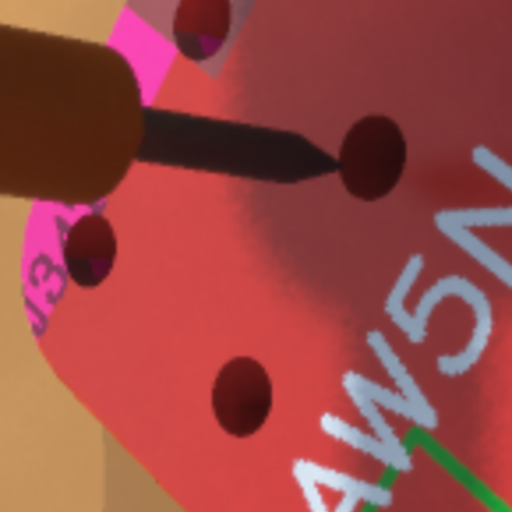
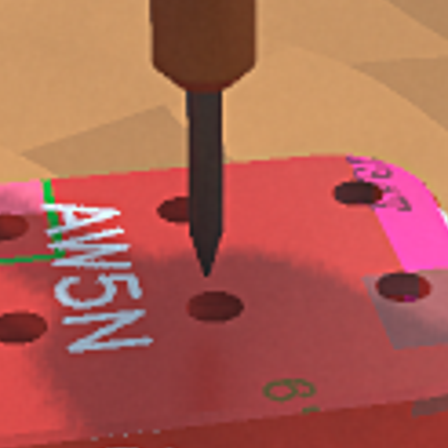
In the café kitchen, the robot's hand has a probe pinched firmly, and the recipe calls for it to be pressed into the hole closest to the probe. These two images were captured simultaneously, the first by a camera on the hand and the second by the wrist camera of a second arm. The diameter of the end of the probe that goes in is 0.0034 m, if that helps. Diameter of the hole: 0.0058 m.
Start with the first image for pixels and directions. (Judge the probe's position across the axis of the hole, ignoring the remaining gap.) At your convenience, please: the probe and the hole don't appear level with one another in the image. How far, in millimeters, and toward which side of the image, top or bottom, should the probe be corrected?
Toward the top, 1 mm
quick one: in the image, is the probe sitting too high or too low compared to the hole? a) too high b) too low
b
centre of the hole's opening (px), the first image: (371, 157)
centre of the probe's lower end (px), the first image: (340, 166)
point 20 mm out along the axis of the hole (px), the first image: (164, 123)
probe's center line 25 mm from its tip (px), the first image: (63, 121)
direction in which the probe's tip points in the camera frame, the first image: [0.75, 0.01, 0.66]
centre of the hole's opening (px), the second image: (214, 306)
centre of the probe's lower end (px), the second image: (206, 276)
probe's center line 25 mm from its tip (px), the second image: (203, 40)
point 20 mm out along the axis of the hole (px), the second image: (210, 126)
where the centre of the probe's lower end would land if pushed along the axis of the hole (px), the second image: (207, 303)
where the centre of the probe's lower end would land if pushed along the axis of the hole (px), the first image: (372, 171)
